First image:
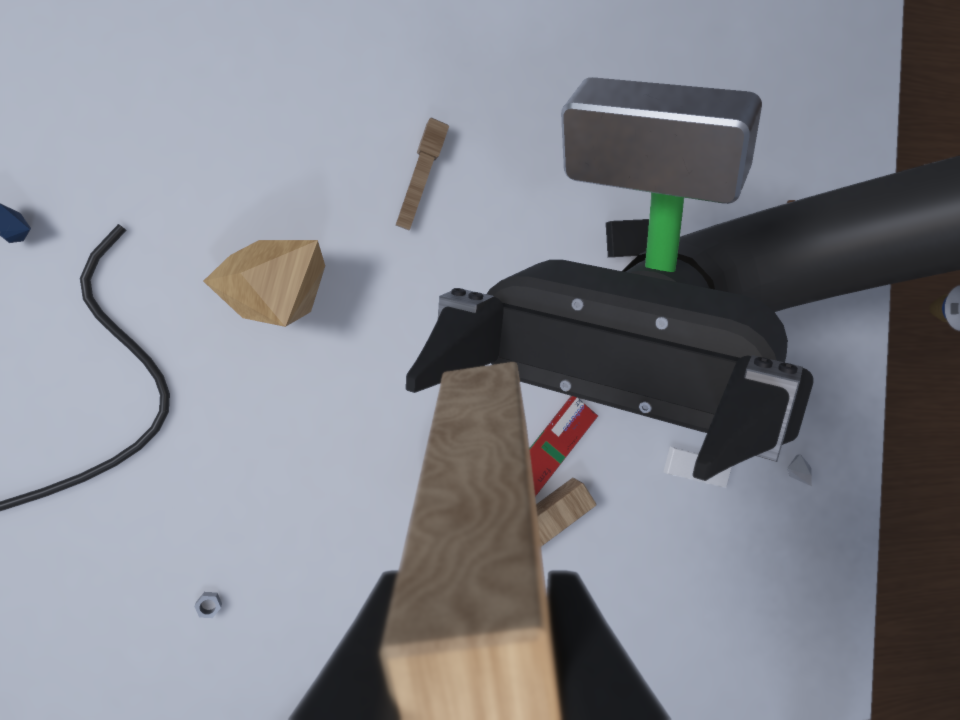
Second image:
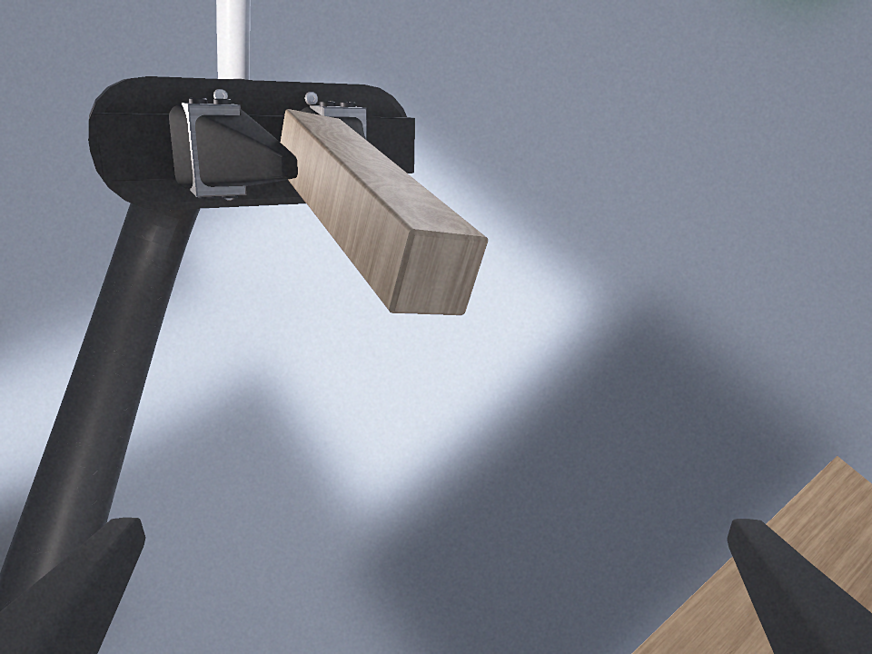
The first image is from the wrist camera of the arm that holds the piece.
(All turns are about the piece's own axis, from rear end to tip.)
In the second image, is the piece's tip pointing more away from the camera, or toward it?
toward
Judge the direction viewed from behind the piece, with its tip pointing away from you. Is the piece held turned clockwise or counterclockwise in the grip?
counterclockwise
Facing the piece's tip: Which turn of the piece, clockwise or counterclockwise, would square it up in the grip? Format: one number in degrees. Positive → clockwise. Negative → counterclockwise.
-9.3
